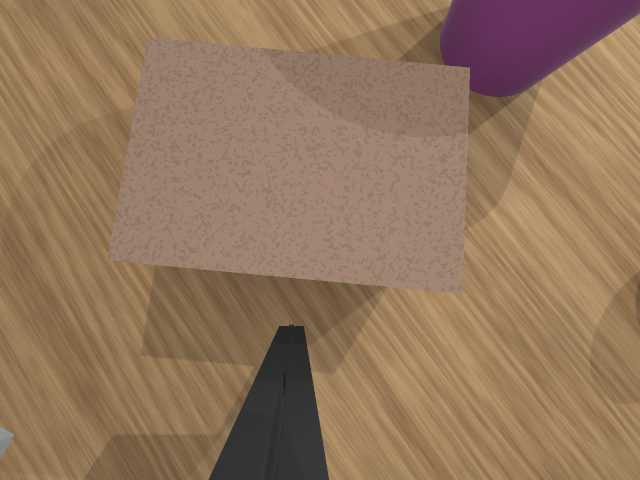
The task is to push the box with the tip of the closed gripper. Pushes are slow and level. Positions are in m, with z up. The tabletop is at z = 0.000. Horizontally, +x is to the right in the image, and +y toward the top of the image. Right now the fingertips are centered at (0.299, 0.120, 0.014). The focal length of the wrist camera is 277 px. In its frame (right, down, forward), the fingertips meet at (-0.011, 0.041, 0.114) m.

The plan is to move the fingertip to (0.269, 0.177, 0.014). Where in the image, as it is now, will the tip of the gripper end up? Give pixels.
(224, 204)

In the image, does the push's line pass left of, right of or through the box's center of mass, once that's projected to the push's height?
Left of it

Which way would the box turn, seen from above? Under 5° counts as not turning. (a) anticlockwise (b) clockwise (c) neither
b
